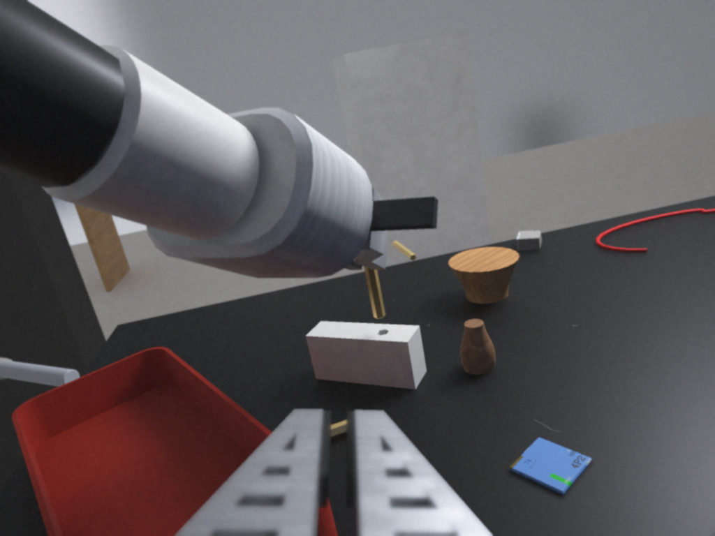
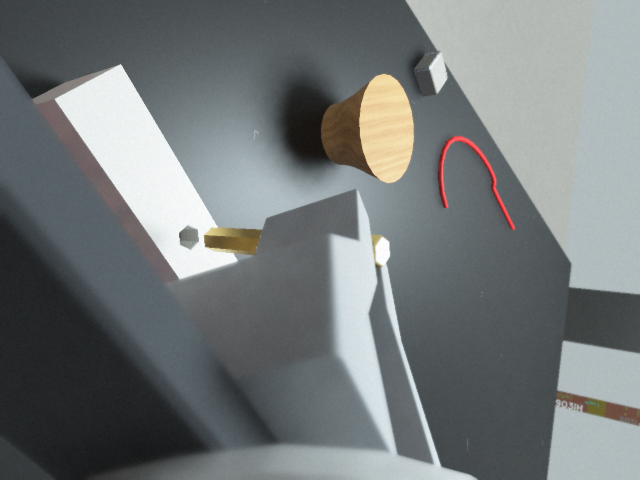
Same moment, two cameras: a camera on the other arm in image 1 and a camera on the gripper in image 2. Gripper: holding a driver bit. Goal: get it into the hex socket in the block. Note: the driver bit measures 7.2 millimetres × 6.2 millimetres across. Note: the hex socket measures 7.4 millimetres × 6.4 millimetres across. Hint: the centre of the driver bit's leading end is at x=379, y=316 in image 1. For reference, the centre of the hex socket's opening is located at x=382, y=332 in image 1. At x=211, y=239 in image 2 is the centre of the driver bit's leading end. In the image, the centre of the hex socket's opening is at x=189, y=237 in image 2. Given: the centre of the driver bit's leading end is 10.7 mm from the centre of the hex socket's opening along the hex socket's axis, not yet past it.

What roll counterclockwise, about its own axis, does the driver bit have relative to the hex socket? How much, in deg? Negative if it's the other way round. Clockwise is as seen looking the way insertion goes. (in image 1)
0
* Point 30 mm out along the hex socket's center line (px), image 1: x=374, y=287
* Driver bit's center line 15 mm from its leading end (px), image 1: x=375, y=294
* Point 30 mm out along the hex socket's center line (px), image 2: x=258, y=243
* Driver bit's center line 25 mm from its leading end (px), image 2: x=274, y=243
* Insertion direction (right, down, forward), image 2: [-0.79, -0.04, 0.61]
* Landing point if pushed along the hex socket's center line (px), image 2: x=189, y=237
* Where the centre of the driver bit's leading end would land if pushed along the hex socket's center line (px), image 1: x=382, y=332
